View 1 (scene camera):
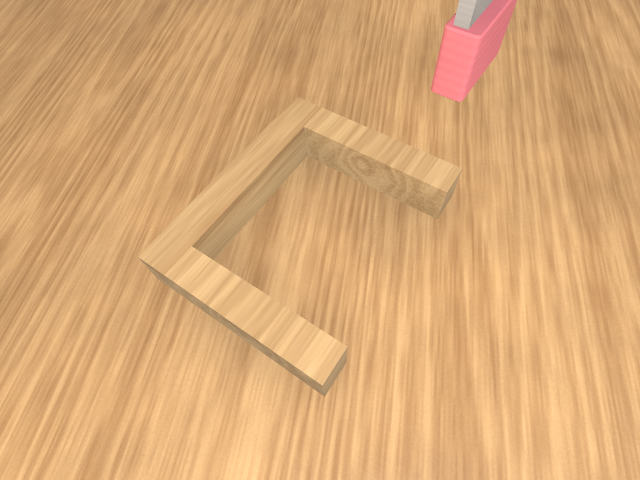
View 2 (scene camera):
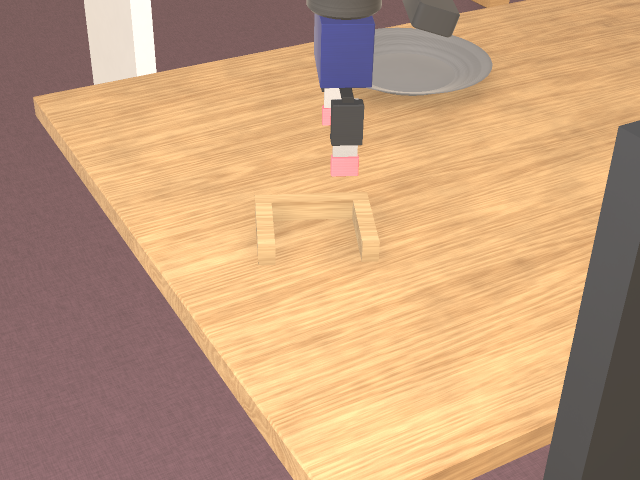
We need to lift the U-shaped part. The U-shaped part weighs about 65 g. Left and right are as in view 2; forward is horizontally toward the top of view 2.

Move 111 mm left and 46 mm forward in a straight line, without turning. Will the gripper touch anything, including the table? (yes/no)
no
